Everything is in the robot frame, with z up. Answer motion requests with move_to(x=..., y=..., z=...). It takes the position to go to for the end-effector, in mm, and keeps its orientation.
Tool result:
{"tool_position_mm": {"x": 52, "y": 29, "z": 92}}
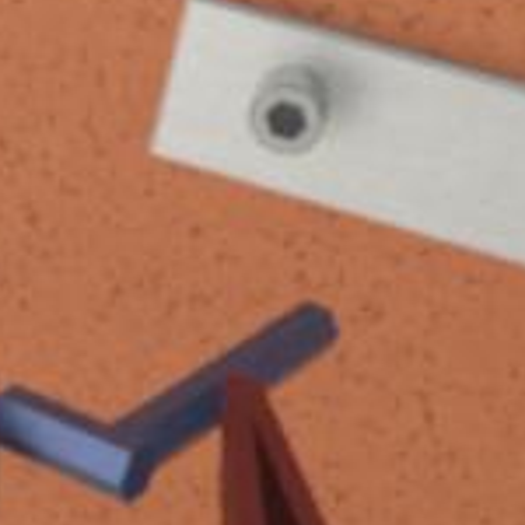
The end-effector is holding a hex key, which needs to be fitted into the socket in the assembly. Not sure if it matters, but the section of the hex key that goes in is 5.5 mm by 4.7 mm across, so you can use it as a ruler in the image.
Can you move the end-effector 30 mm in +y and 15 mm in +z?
move_to(x=52, y=59, z=107)
